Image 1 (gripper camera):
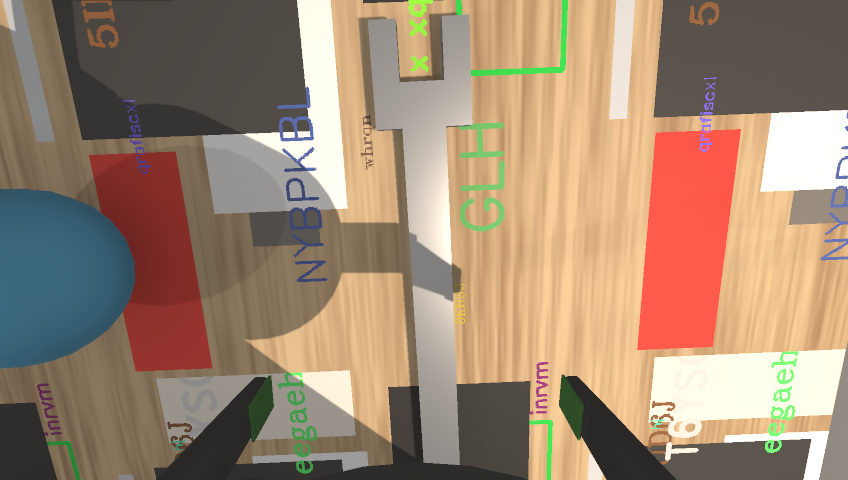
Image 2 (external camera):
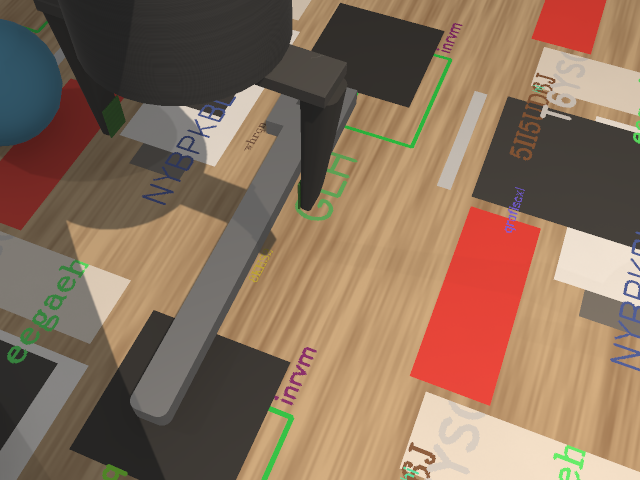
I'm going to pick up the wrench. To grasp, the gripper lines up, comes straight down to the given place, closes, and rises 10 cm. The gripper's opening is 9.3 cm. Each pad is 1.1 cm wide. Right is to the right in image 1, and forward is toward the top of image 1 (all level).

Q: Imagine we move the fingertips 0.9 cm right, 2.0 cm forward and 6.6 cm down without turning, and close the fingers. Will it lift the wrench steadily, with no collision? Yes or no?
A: Yes
